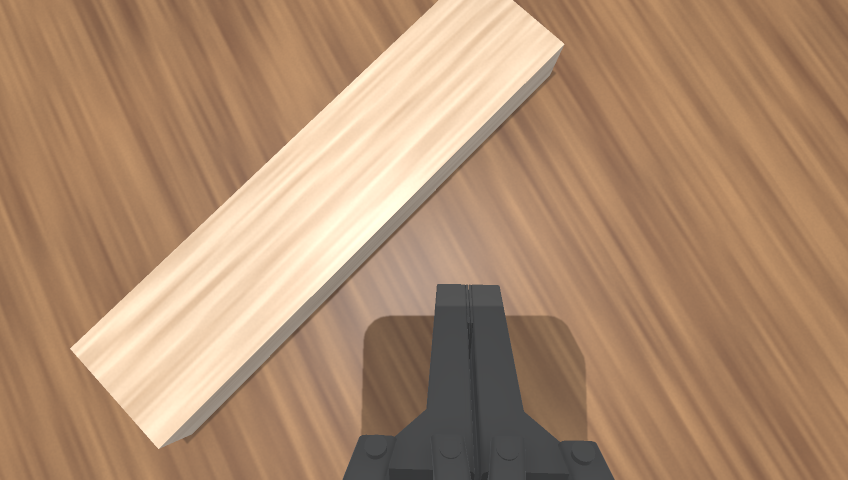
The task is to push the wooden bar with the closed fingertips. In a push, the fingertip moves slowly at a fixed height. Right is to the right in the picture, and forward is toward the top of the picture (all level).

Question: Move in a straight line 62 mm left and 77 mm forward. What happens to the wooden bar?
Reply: It slides, and turns counterclockwise by about 30° (seen from above).
